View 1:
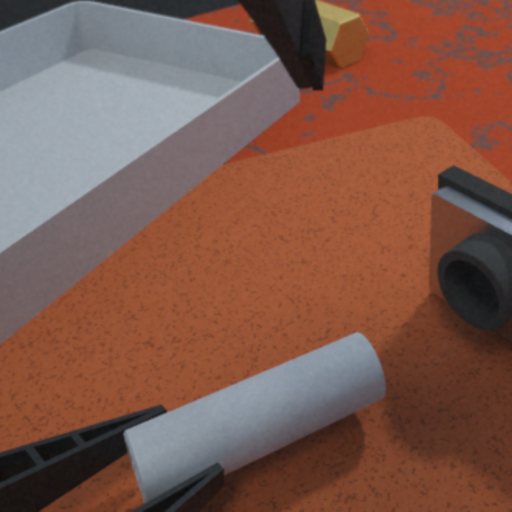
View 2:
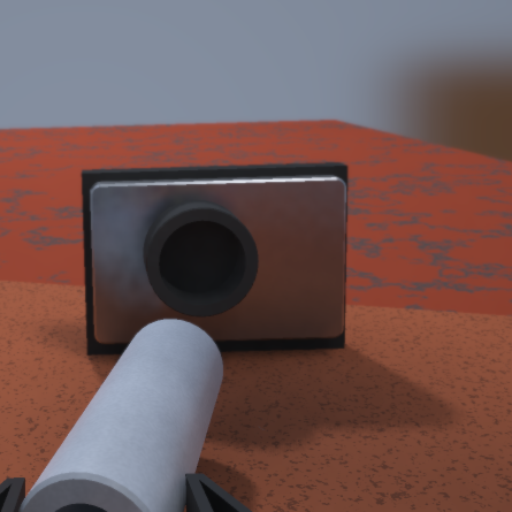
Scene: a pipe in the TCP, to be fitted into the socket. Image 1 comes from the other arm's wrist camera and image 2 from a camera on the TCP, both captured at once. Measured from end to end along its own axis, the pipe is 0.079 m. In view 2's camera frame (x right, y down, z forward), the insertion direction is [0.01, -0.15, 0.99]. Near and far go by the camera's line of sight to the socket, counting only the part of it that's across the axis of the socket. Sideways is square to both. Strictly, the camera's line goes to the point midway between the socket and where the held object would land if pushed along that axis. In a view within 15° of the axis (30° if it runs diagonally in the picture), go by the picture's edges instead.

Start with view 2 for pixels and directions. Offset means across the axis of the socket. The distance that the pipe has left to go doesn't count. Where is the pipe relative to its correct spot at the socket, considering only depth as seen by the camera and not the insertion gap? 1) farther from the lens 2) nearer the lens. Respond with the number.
1

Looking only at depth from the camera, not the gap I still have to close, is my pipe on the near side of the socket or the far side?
It's on the far side.

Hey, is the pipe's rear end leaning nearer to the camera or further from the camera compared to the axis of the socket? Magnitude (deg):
6 degrees nearer

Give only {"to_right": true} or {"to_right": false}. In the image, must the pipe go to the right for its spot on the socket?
{"to_right": true}

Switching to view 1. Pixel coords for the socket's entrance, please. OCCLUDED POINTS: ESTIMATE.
x=470, y=291

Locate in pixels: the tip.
x=368, y=365

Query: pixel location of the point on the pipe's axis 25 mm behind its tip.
x=302, y=395

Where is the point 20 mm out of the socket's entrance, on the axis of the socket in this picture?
x=434, y=320

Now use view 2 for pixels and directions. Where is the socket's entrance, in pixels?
x=202, y=263

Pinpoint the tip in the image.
x=174, y=366

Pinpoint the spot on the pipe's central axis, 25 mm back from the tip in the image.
x=154, y=406

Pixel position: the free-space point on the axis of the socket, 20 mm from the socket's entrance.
x=212, y=281

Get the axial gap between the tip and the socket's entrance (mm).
40.1

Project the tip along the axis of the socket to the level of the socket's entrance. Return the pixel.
x=160, y=315

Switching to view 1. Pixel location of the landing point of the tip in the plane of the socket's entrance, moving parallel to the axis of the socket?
x=443, y=306
